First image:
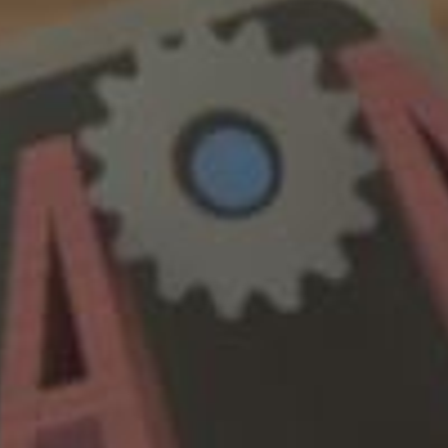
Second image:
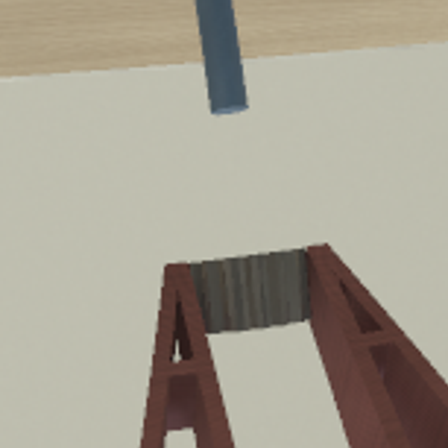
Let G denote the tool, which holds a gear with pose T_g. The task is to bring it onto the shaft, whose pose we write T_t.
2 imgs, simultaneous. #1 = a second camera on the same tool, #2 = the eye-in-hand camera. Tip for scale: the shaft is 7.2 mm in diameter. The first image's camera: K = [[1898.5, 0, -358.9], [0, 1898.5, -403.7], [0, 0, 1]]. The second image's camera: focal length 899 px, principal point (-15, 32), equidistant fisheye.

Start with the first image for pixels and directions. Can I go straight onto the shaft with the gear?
Yes. It's lined up and straight, so slide it straight on.
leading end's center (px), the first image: (230, 164)
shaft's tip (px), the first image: (231, 168)
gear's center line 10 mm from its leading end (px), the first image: (227, 163)
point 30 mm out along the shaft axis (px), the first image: (224, 168)
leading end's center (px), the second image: (244, 256)
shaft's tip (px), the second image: (229, 110)
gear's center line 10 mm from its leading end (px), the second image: (249, 309)
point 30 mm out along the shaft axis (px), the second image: (248, 271)
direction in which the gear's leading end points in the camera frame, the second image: [-0.08, -0.96, 0.28]
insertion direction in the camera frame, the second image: [-0.08, -0.96, 0.28]
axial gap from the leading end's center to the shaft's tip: 27 mm
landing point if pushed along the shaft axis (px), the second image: (226, 111)
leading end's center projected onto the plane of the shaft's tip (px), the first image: (236, 165)
